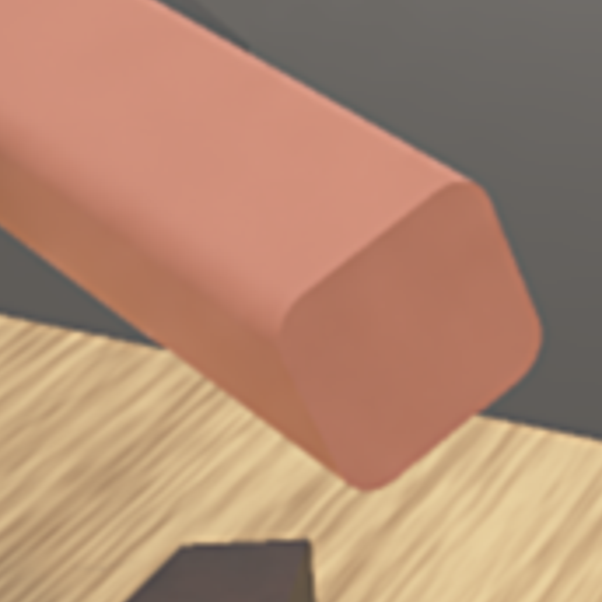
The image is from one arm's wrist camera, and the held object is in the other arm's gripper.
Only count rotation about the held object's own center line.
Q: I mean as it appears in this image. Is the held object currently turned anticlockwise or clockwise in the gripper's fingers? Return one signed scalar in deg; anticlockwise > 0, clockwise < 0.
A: +25
